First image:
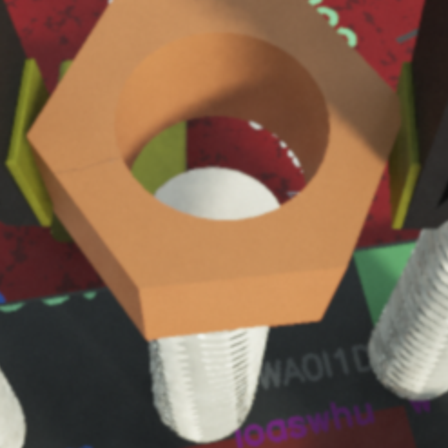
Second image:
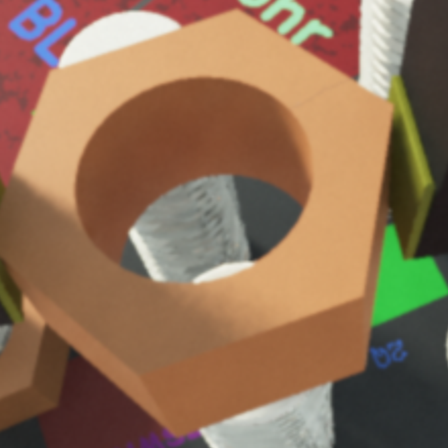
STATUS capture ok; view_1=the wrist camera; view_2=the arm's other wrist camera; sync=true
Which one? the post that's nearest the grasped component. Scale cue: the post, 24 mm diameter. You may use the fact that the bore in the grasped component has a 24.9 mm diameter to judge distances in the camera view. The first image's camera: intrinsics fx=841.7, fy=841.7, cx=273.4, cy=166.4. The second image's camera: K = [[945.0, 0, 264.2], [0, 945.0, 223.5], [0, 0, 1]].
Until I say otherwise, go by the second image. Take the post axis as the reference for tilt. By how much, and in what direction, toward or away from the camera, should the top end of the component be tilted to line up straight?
6.0° toward the camera
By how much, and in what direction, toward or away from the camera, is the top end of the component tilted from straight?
6.0° away from the camera
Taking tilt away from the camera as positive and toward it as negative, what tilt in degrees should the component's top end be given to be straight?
-6.0°
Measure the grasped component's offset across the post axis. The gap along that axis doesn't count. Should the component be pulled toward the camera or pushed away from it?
pulled
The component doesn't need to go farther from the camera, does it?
No, it doesn't.
